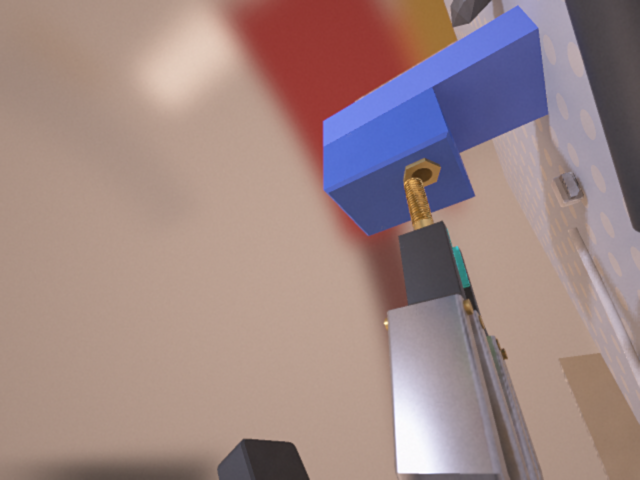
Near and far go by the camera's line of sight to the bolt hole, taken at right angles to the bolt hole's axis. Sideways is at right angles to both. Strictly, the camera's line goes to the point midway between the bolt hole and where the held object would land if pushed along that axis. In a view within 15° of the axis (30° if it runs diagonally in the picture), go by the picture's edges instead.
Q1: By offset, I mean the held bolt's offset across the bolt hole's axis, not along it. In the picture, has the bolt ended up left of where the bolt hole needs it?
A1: Yes
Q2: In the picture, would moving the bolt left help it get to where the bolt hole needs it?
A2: No
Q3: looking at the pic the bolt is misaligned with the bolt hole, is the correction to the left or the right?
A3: to the right
